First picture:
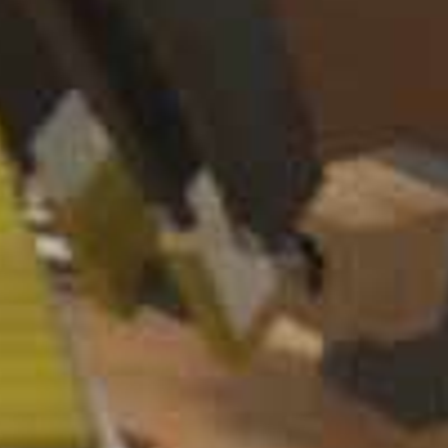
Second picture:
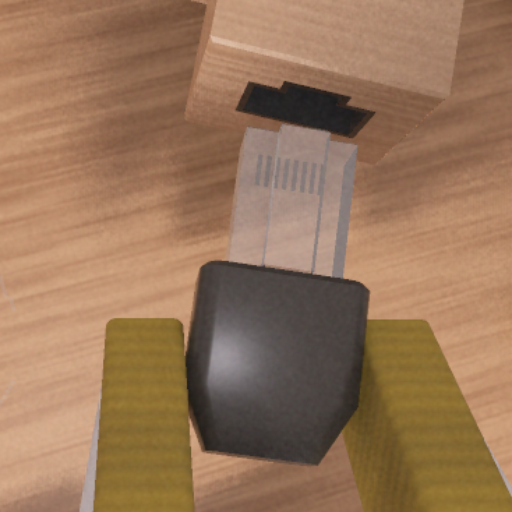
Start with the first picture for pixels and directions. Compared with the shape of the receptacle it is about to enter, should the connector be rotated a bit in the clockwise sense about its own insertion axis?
Yes
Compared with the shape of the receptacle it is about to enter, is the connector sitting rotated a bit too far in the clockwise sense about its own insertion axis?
No
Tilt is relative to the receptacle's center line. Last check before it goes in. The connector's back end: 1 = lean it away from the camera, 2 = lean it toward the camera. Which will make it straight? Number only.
1
